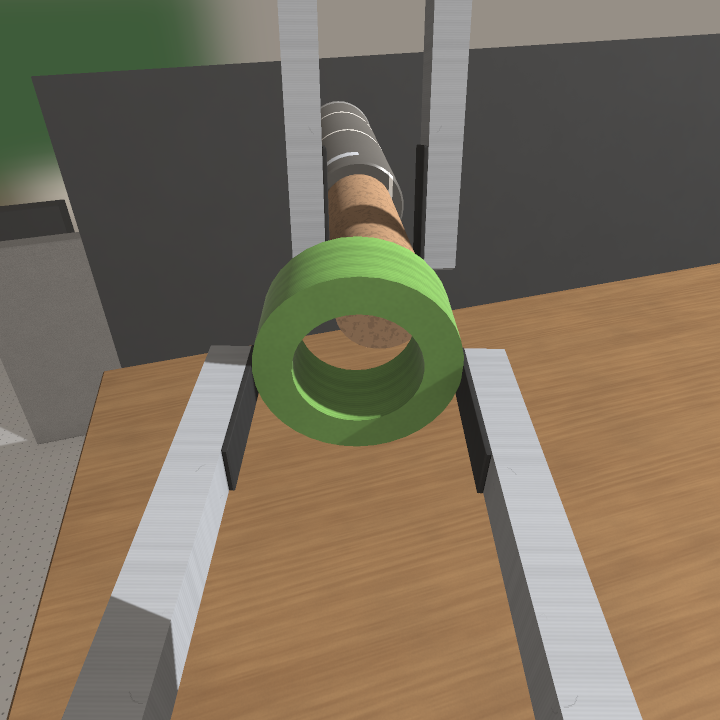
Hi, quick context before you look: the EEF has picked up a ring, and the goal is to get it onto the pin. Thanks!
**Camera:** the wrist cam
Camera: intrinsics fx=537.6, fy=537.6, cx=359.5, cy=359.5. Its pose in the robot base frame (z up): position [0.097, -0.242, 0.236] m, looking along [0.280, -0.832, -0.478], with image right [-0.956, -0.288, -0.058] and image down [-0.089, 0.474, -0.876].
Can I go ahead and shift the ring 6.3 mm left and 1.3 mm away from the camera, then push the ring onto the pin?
No. That move goes the wrong way. Swing the ring's rear end 4.3 degrees right, pivoting on its leading end. Shift the ring 6.3 mm right and 1.3 mm away from the camera. Then guide it straight on.
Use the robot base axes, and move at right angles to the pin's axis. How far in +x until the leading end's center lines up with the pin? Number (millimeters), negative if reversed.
-5.9
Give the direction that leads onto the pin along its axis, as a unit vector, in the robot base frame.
[0.37, -0.92, 0.13]
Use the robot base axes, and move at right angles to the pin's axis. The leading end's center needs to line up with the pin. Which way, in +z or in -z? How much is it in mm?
-z, 0.3 mm
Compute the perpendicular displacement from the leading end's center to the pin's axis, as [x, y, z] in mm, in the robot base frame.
[-5.9, -2.4, -0.3]
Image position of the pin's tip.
[383, 307]
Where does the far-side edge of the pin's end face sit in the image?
[391, 347]
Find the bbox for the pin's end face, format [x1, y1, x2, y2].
[334, 262, 432, 348]
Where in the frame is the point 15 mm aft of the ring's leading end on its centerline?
[358, 366]
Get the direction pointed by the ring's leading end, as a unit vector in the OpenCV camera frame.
[-0.02, -0.59, 0.81]
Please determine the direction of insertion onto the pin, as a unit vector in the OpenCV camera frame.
[-0.10, -0.58, 0.81]
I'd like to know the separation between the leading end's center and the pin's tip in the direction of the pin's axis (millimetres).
5.9 mm
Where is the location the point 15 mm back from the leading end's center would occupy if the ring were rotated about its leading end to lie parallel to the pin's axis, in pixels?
[364, 366]
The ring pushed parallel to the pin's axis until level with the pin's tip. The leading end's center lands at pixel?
[354, 309]
